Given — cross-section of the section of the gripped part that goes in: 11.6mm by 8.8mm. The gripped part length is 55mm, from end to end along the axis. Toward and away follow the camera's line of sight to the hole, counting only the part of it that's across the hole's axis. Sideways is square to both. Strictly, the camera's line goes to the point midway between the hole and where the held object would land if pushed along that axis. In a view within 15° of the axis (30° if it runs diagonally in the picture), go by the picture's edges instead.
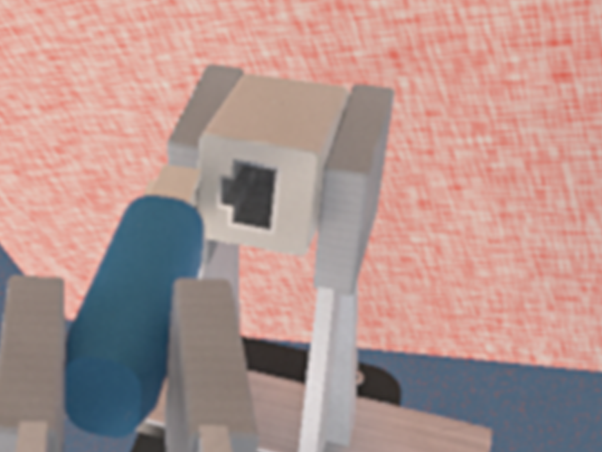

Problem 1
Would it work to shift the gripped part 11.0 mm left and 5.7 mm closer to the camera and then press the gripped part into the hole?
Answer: Not yet. That move goes the wrong way. Swing the gripped part's tail end 6° left and 3° farther from the camera, pivoting on its tip. Shift the gripped part 11.0 mm right and 5.7 mm closer to the camera. Then slide it straight in.
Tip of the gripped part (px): (180,195)
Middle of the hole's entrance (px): (253,196)
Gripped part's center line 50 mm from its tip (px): (111,373)
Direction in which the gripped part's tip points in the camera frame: [0.29, -0.54, 0.79]
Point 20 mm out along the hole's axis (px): (221,257)
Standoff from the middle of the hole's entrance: 2.3 mm
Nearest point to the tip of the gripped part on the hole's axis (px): (250,203)
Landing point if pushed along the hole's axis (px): (184,189)
